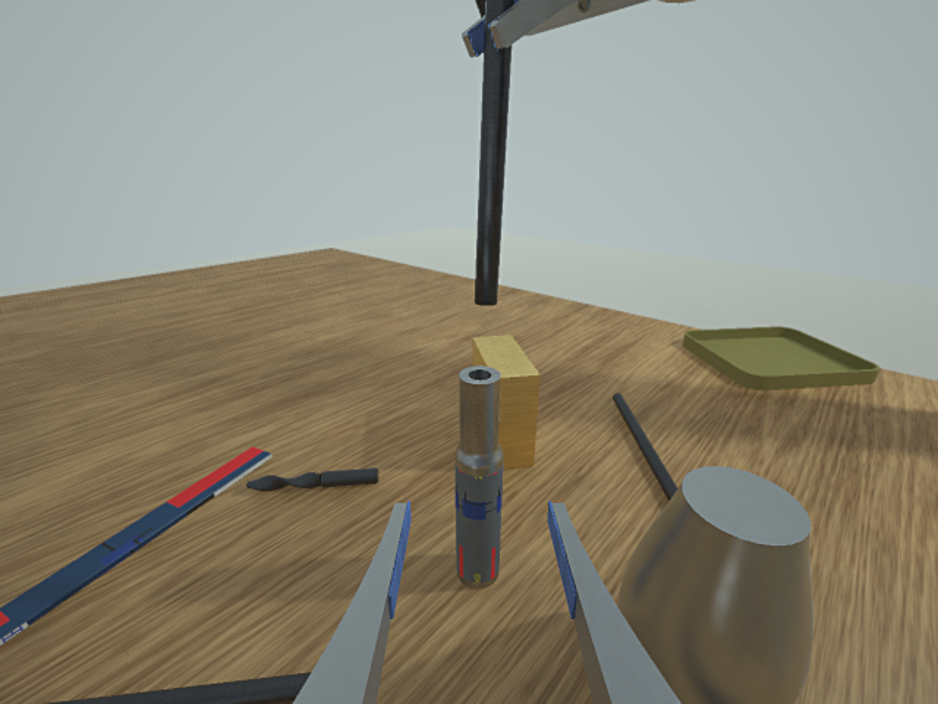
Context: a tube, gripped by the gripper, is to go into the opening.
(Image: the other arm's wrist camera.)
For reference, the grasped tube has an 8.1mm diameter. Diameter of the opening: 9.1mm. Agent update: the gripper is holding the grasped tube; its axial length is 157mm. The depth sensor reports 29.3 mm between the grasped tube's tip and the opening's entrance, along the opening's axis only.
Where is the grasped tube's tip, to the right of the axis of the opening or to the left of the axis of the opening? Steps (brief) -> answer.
Bottom at (485, 302), opening at (479, 374)
Gap along the axis ≈ 29.3 mm
Pushed straight in, it lands at (484, 376)
Its miss has a component of 4.7 px to the right
Scale that way ≈ 2.61 px/mm
Offset = 4.7 / 2.61 = 1.8 mm
Answer: right

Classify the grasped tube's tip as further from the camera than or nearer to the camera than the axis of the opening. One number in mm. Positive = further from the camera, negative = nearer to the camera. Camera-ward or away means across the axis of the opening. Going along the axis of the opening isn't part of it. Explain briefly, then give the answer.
Bottom at (485, 302), opening at (479, 374)
Gap along the axis ≈ 29.3 mm
Pushed straight in, it lands at (484, 376)
Its miss has a component of 1.9 px nearer to the camera
Scale that way ≈ 1.17 px/mm
Offset = 1.9 / 1.17 = 1.6 mm
Answer: -1.6

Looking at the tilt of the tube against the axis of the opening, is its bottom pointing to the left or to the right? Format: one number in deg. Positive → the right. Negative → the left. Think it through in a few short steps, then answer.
Bottom at (485, 302)
50 mm back along its center line: (493, 147)
If it were straight, that would be at (488, 147)
The difference has a component of 5.0 px to the right
At about 3.23 px/mm, that's 5.0 / 3.23 = 1.5 mm
Its back end leans asin(1.5 / 50) = 2° that way, so its bottom points to the left
Answer: -2

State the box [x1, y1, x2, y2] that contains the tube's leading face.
[474, 299, 497, 306]

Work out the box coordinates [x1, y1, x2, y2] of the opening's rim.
[468, 369, 491, 380]

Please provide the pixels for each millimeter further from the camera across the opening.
1.2

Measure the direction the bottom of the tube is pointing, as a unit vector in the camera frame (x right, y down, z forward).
[-0.03, 0.92, 0.38]

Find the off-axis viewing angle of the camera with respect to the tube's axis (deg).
74°
